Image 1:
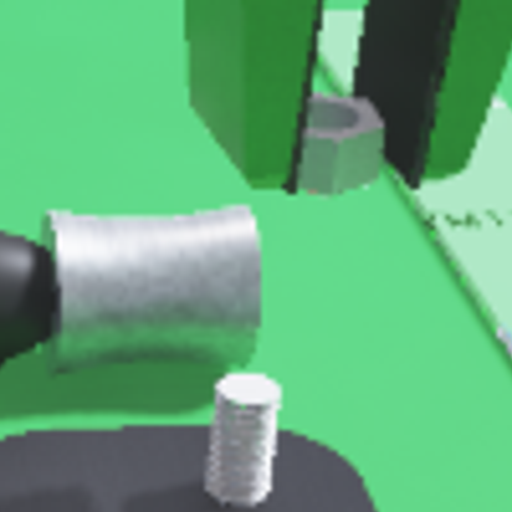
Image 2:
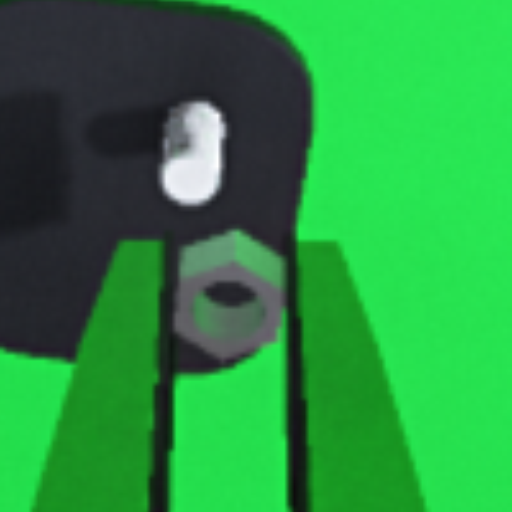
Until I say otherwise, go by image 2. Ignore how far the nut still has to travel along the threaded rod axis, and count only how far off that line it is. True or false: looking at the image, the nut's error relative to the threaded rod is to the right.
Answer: True
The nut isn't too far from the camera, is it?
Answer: No, it isn't.
